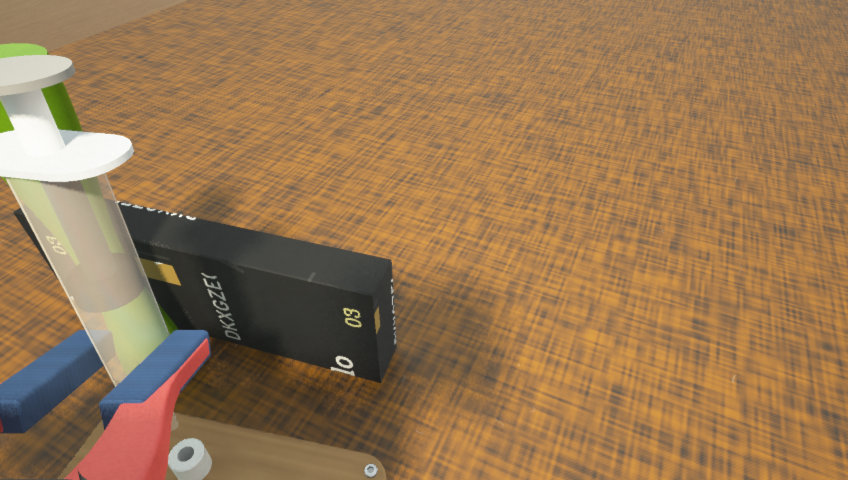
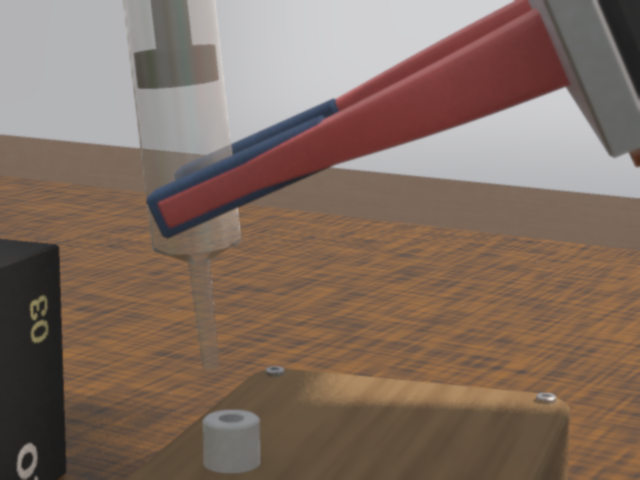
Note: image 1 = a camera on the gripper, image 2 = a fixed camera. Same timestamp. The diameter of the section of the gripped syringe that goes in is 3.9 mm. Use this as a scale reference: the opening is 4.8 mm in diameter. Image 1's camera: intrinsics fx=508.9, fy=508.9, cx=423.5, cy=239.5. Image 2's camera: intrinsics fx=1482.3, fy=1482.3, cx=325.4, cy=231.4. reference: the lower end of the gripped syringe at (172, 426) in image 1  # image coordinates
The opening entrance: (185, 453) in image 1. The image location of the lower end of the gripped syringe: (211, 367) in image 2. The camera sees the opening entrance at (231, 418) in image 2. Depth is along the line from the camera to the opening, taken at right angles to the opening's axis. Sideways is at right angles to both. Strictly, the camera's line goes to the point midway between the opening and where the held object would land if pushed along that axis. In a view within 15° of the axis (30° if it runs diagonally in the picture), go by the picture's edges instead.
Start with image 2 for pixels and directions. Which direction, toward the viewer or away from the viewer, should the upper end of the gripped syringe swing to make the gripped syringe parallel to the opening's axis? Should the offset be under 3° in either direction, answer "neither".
neither
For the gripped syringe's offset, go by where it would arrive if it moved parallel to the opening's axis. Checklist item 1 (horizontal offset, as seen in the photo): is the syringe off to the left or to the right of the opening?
Left
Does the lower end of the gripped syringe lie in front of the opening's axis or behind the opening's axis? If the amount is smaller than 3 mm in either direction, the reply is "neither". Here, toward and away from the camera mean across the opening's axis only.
neither
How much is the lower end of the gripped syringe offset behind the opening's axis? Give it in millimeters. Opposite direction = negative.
-1.3
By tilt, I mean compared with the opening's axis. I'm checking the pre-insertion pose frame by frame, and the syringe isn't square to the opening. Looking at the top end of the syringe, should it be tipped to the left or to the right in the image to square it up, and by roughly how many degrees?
To the right, about 6°
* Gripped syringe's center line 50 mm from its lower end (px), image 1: (113, 296)
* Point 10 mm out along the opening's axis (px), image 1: (174, 437)
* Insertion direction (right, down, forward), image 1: [0.00, 0.75, 0.66]
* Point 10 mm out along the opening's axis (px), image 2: (230, 365)
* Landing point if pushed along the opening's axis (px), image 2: (211, 420)
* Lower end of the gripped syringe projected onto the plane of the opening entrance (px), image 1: (183, 443)
